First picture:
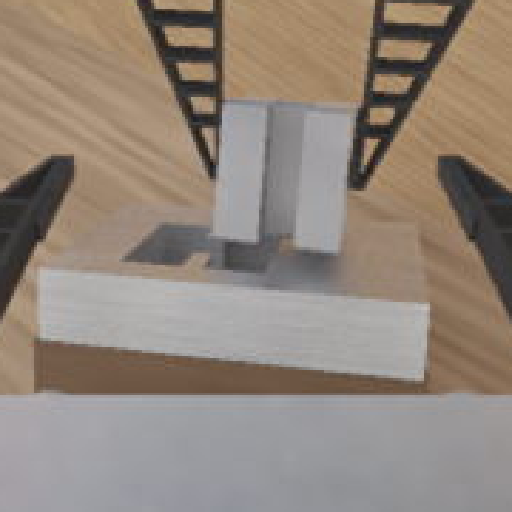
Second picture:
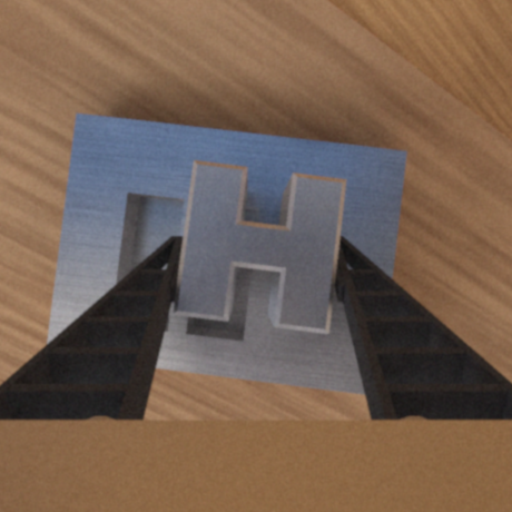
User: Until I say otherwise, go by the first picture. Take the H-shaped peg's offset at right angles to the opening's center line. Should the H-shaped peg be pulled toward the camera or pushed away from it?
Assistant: pulled
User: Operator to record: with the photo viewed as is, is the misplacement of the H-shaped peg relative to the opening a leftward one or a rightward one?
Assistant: Rightward
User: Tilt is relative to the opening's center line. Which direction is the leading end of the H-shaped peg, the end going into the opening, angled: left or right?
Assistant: left
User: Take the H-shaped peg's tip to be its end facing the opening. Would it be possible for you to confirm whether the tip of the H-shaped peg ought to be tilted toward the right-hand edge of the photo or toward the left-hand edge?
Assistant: It ought to be tilted toward the right-hand edge.
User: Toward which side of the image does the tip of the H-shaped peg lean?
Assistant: Left
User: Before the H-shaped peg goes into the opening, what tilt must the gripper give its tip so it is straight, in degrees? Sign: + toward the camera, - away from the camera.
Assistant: -3°
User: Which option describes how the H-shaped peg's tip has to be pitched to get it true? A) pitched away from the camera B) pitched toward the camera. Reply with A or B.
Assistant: A
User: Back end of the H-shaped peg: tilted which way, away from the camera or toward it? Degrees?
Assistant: Away from the camera, 3°
